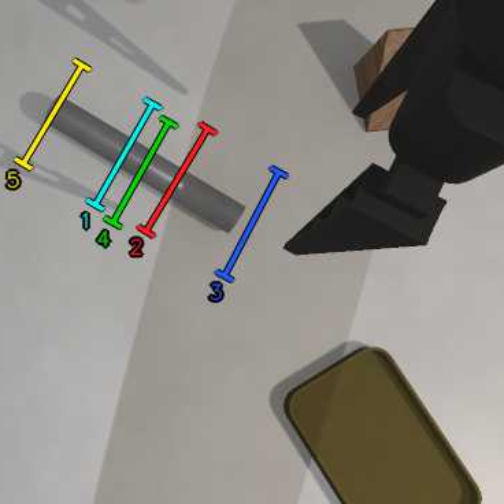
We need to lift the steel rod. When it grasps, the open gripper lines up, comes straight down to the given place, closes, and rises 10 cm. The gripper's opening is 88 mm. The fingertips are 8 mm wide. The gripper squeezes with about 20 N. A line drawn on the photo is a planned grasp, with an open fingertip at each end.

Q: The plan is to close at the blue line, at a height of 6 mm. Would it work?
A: No
